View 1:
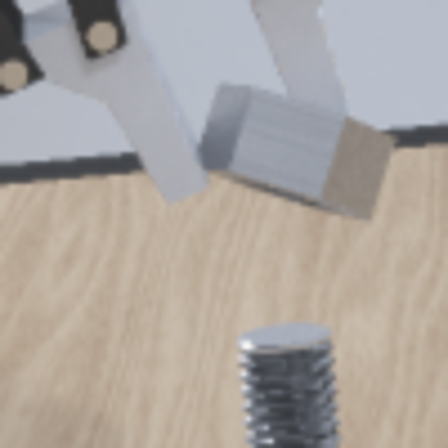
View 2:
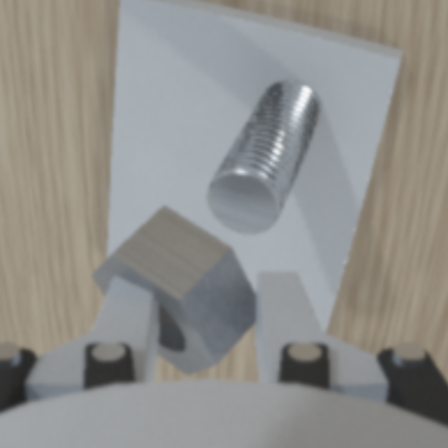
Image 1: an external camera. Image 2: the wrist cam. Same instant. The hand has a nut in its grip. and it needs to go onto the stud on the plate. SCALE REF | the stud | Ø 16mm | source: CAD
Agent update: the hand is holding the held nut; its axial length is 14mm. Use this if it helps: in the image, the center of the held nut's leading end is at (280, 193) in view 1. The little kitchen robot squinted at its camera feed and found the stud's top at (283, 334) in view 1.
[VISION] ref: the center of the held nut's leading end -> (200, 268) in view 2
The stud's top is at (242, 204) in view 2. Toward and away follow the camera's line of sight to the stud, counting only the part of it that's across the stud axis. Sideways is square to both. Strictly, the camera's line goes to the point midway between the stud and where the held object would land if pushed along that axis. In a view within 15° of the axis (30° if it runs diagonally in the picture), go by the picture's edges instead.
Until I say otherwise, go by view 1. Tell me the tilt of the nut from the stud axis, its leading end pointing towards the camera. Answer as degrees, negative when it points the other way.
14.4
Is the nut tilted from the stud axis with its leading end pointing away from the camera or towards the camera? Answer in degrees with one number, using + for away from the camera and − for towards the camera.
-14.4
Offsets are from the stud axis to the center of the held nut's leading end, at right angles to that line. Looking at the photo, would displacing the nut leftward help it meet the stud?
Yes
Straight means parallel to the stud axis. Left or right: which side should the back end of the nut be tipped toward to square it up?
Left
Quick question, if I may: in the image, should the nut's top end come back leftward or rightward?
It should come back 23.1° leftward.
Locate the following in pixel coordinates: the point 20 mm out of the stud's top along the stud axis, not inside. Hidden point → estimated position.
(272, 210)
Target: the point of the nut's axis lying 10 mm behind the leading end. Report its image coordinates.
(300, 132)
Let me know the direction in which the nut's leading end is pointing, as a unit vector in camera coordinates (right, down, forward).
[-0.30, 0.94, 0.12]
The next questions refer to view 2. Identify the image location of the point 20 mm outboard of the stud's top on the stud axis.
(213, 261)
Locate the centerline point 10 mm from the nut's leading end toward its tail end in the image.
(164, 304)
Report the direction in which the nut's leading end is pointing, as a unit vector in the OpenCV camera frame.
[0.64, -0.66, 0.39]
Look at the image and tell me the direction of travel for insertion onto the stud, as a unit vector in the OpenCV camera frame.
[0.30, -0.63, 0.72]
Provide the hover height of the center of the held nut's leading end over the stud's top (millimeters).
22.5 mm
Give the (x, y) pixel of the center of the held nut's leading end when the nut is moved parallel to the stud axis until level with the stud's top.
(235, 202)
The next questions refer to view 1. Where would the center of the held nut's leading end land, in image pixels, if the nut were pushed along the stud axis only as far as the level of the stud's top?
(293, 333)
